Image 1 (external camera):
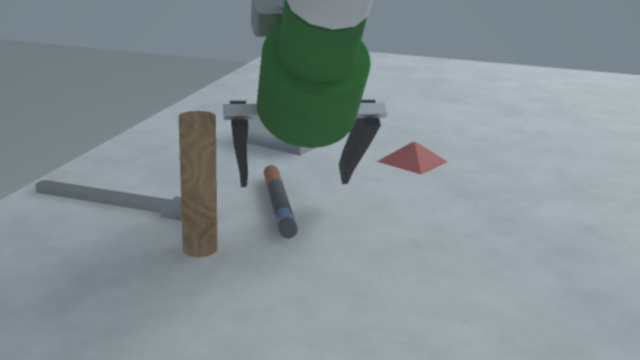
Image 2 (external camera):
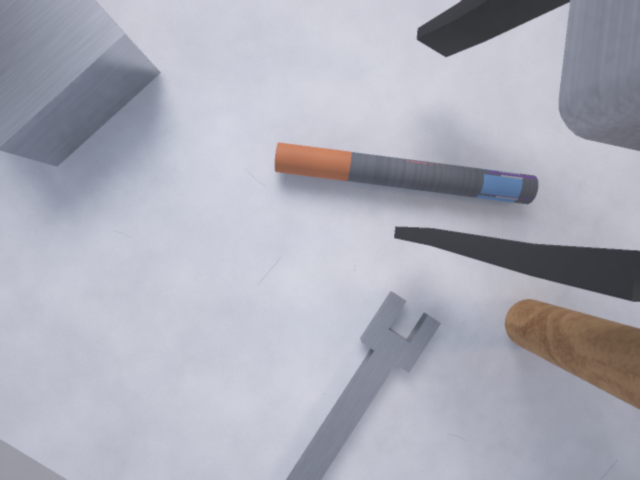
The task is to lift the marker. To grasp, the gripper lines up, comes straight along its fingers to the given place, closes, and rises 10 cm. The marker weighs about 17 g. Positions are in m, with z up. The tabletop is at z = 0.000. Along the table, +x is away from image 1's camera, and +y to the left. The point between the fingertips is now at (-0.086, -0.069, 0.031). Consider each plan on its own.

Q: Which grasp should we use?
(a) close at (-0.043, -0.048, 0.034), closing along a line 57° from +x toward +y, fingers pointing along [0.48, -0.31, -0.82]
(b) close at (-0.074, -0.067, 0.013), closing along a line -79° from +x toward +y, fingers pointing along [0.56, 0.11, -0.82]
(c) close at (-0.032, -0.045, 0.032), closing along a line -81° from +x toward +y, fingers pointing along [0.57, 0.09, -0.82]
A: (b)

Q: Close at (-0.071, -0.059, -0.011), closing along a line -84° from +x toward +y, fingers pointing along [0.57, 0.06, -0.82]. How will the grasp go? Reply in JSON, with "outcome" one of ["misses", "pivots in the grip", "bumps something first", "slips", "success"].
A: {"outcome": "bumps something first"}

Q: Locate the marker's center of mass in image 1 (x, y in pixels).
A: (278, 198)
